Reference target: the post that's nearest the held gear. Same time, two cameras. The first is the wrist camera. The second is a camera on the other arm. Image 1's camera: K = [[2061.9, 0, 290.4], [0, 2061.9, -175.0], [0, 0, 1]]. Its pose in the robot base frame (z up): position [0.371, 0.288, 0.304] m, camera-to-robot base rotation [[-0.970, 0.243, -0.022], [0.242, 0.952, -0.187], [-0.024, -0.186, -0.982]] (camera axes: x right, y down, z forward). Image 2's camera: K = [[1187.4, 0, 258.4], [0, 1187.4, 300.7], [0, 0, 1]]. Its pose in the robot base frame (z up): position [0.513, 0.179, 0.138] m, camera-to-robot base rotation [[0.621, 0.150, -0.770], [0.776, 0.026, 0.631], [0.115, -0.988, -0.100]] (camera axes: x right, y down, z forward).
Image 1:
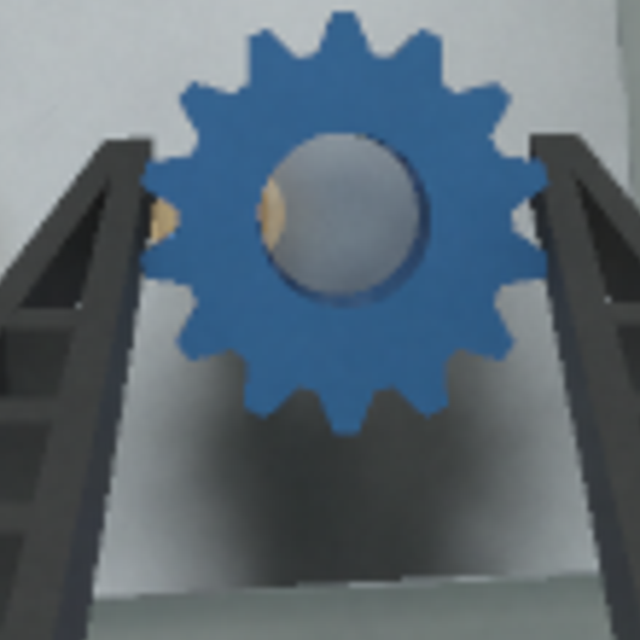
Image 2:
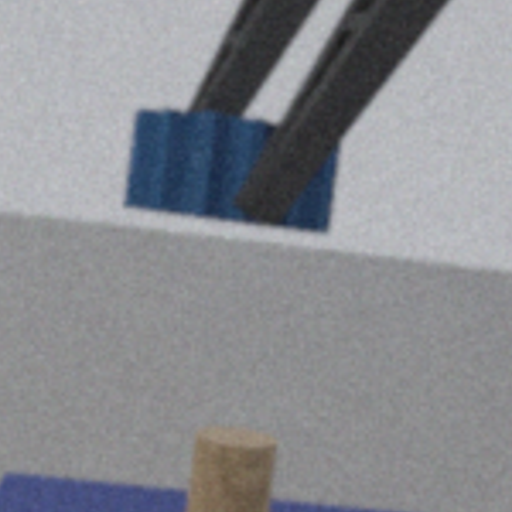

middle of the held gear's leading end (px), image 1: (338, 213)
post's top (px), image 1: (207, 212)
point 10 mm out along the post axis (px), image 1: (200, 212)
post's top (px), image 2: (236, 436)
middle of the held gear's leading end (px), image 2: (226, 221)
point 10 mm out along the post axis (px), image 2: (244, 367)
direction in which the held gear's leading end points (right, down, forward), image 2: [-0.13, 0.99, 0.05]
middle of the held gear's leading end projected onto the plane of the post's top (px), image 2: (204, 416)
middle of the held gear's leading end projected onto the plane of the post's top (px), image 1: (339, 213)

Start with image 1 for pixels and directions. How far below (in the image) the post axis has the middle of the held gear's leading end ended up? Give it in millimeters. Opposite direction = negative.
0.1

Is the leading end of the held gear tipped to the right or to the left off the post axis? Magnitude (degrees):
2° left

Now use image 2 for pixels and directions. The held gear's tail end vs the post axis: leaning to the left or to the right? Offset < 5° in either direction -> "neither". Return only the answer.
neither

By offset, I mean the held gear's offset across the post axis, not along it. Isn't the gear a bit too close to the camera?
No

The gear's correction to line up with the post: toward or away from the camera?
Toward
